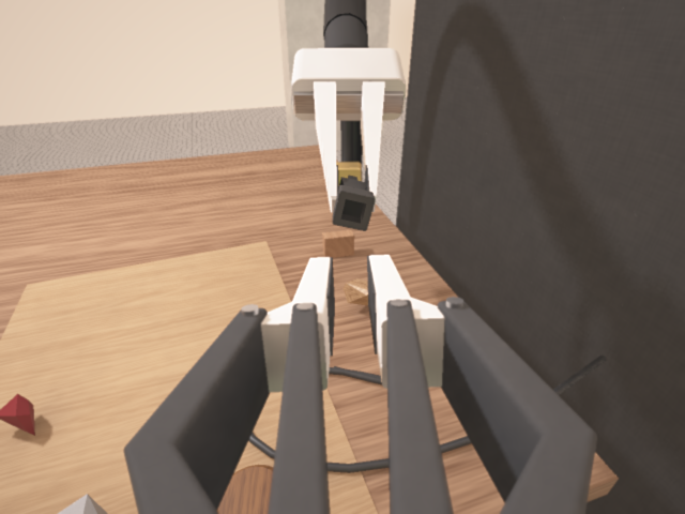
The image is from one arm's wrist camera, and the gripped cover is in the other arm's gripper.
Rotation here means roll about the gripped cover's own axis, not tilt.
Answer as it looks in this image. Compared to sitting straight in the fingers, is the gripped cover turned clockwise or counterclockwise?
clockwise
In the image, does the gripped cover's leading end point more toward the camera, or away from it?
toward
